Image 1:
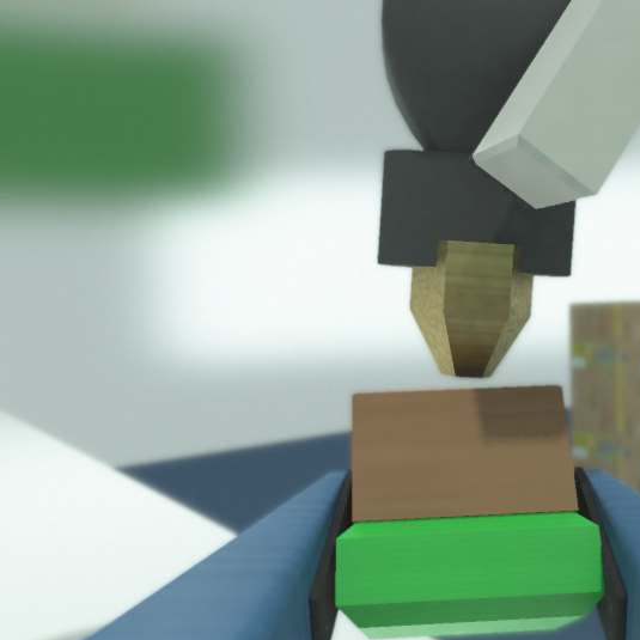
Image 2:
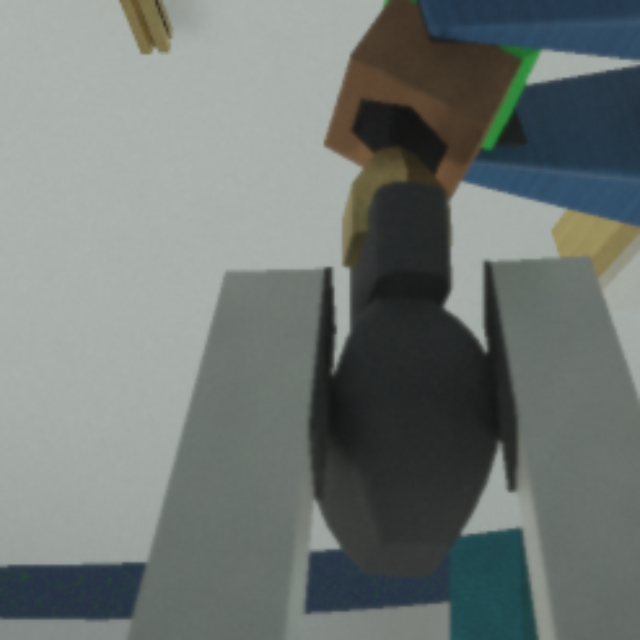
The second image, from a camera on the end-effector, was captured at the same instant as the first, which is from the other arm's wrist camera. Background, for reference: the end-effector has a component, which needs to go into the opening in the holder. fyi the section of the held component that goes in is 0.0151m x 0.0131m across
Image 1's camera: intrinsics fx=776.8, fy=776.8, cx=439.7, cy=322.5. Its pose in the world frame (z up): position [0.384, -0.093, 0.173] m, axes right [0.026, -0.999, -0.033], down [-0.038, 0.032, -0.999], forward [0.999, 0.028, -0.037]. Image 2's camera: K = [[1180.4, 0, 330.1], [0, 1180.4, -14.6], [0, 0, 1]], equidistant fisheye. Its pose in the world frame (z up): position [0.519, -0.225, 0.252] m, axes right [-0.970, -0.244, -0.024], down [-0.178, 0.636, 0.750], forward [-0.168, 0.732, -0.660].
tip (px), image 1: (466,375)
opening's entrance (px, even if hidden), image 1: (453,417)
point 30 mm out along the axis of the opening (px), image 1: (439,209)
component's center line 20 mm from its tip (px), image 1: (477,212)
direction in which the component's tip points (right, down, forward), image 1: [-0.07, 1.00, 0.03]
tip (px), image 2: (393,159)
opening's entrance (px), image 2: (398,138)
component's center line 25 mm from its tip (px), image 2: (398,313)
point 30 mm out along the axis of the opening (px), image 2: (295,297)
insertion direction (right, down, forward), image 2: [0.47, -0.61, 0.64]
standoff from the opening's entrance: 5 mm
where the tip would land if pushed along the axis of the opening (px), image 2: (408,135)
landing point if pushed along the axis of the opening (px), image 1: (468,413)
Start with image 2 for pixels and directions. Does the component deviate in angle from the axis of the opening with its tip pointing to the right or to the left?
left
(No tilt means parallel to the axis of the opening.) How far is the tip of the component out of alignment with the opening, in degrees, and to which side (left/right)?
26 degrees, left
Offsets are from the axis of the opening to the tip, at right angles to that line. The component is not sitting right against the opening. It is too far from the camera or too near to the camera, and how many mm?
Too near to the camera, by 2 mm.
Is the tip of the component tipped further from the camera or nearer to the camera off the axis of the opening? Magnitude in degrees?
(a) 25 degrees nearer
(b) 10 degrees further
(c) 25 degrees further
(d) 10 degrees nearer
b
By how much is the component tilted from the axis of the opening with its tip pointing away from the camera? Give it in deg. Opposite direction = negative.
10
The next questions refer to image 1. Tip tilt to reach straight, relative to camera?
27° toward the camera.
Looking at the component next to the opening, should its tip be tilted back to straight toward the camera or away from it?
Its tip should be tilted back toward the camera.
